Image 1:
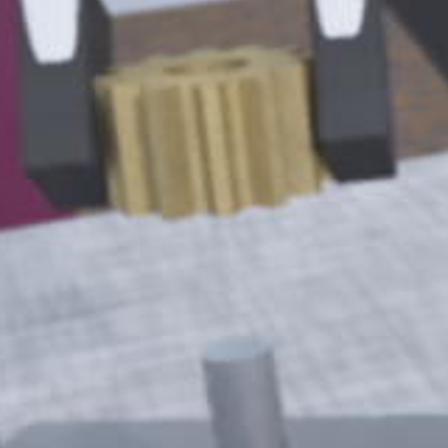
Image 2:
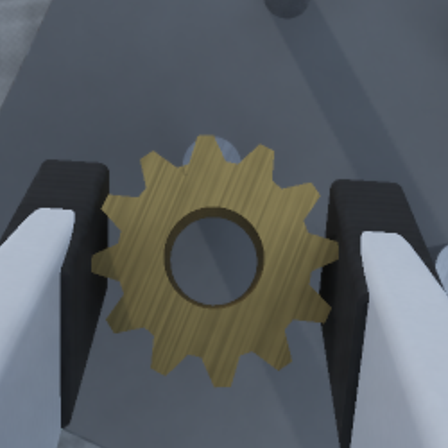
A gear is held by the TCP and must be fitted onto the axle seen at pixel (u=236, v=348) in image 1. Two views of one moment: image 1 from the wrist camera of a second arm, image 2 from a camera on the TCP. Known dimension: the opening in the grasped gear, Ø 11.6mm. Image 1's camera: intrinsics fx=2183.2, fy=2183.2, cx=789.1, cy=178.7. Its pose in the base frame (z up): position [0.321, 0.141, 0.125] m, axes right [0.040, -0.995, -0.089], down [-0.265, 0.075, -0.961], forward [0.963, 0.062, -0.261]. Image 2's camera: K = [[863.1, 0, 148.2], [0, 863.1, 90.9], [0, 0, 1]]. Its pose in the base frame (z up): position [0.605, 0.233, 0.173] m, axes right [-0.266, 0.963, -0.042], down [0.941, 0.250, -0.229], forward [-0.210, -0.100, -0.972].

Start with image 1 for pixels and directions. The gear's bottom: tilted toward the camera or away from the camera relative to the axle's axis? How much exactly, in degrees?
1 degree toward
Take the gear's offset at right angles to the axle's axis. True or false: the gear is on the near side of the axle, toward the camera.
False
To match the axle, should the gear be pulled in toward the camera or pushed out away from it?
Pulled in
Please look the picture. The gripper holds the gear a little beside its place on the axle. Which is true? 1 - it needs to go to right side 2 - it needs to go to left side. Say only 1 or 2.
2
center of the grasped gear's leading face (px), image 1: (222, 192)
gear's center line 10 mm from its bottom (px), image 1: (212, 119)
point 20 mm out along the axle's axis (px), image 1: (211, 200)
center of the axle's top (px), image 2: (211, 165)
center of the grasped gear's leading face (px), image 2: (213, 260)
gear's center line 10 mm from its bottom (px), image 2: (213, 258)
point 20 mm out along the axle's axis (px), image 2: (216, 143)
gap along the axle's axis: 17.0 mm
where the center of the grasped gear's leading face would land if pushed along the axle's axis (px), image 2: (210, 265)
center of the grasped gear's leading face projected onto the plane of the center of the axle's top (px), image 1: (241, 313)
